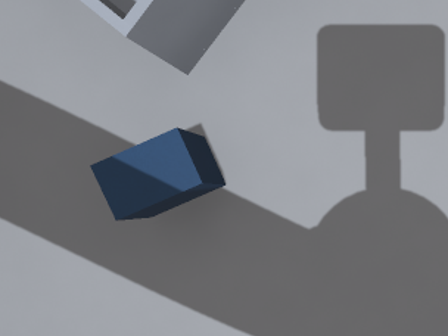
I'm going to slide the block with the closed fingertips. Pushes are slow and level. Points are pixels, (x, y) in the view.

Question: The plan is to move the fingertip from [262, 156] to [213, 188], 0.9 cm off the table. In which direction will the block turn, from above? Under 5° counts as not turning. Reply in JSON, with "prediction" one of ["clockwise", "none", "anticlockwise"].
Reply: {"prediction": "clockwise"}
